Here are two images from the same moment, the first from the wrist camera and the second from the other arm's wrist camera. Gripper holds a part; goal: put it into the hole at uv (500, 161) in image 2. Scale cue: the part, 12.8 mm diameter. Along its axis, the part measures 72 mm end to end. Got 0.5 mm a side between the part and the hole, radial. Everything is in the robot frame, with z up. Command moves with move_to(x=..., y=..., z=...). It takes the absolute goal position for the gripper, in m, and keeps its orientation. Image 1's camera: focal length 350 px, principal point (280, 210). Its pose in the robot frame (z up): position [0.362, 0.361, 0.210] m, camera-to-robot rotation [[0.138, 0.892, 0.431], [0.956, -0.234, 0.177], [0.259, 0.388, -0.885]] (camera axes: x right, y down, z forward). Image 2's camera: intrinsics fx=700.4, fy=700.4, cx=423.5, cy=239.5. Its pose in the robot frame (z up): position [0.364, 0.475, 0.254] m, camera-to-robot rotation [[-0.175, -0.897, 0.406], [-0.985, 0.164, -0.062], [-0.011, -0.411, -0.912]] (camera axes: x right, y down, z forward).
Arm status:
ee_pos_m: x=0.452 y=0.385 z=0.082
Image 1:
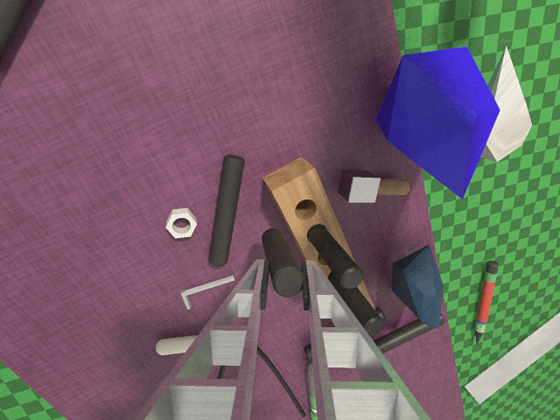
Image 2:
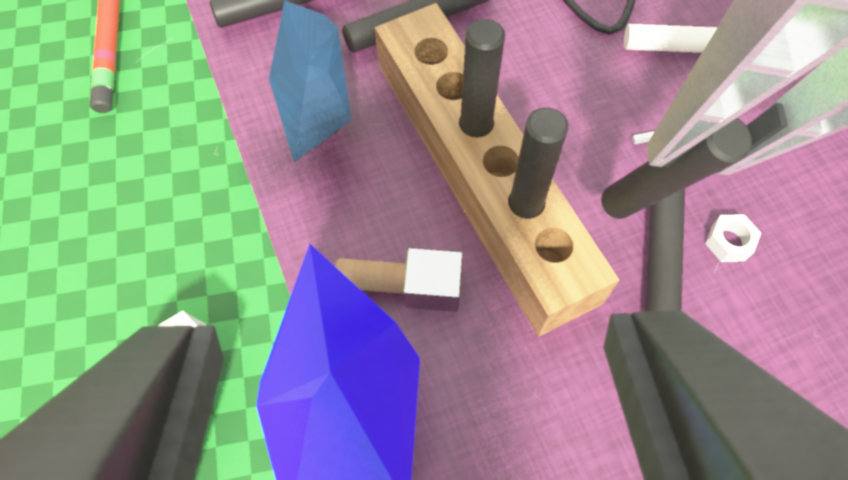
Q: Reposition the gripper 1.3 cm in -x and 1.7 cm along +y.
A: move_to(x=0.439, y=0.402, z=0.082)
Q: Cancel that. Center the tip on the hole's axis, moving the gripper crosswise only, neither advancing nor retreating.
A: move_to(x=0.480, y=0.420, z=0.082)
